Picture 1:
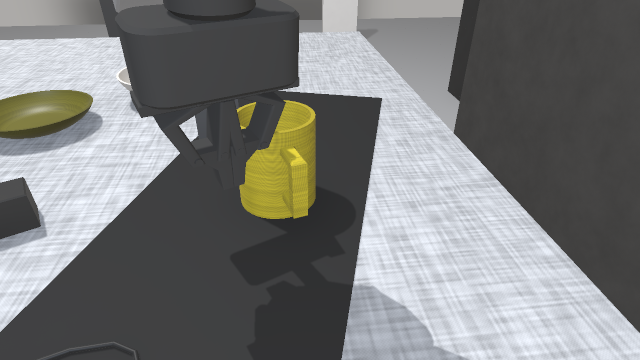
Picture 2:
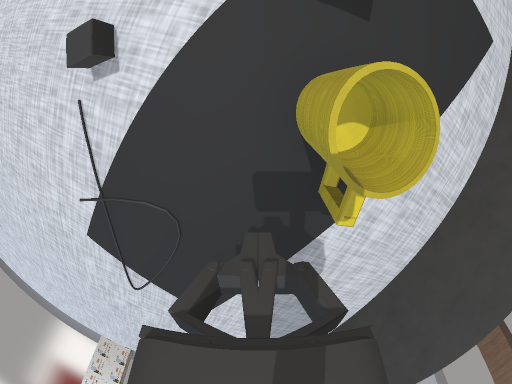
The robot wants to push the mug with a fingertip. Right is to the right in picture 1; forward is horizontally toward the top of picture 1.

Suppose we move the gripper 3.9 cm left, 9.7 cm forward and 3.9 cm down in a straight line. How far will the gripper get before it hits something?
About 5.1 cm
